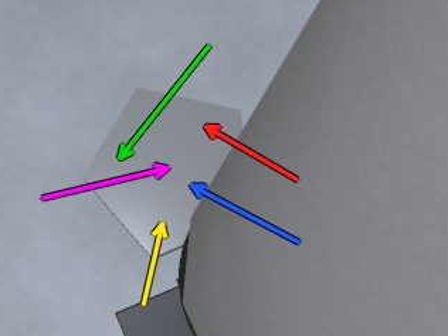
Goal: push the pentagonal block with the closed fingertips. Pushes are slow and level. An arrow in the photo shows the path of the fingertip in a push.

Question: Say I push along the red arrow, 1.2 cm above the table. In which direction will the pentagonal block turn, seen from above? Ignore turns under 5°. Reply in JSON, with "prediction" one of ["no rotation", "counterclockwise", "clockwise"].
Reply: {"prediction": "counterclockwise"}
